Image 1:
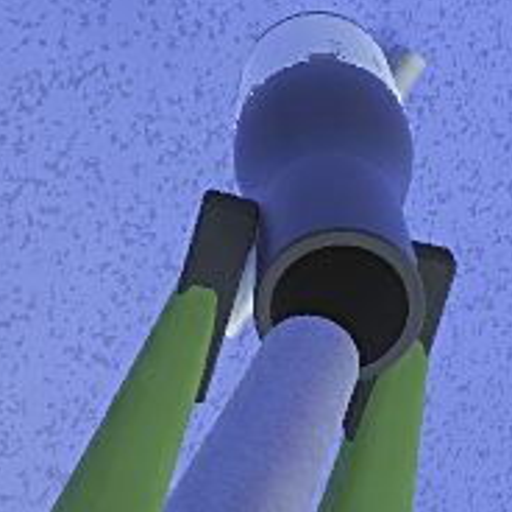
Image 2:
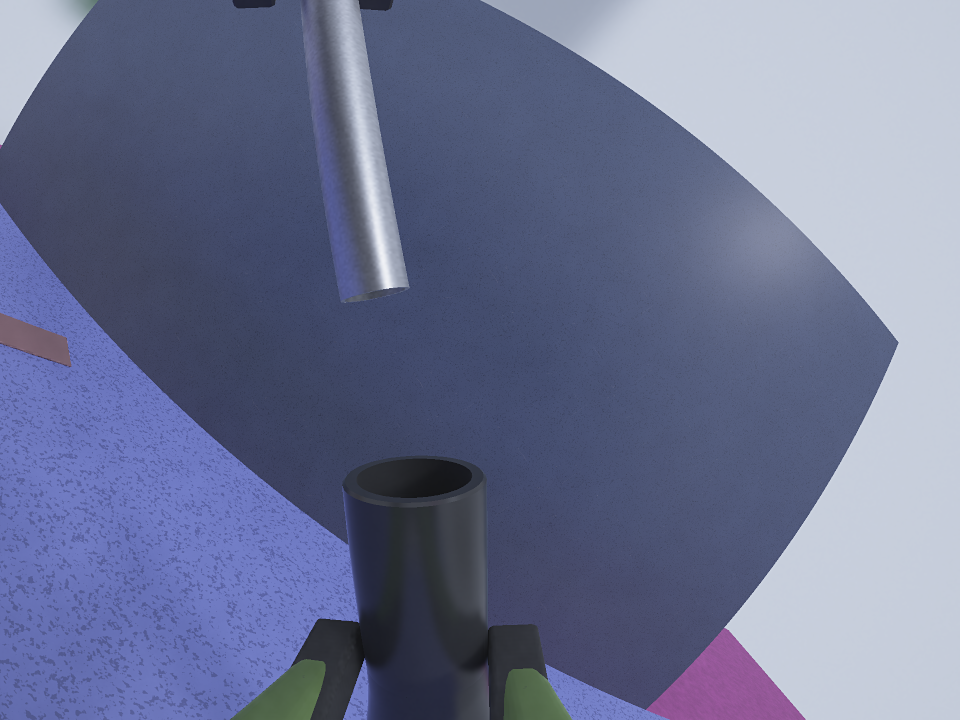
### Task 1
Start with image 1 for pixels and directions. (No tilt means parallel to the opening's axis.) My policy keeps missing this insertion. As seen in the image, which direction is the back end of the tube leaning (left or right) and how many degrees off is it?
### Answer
Left, 9 degrees
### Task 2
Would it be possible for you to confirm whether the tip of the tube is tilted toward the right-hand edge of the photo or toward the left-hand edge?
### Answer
It is tilted toward the right-hand edge.
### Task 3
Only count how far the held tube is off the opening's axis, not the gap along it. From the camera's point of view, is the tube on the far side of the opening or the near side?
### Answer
The near side
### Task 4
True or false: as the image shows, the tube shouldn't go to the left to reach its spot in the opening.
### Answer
True
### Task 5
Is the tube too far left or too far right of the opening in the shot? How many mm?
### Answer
Left, 3.4 mm
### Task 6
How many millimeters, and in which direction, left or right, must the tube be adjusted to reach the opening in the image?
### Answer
3.4 mm, right
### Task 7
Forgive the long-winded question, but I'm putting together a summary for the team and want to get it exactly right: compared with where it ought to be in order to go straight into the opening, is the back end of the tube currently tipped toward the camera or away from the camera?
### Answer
Toward
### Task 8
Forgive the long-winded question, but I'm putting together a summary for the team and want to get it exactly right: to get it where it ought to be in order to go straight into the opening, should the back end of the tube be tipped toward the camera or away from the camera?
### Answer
Away
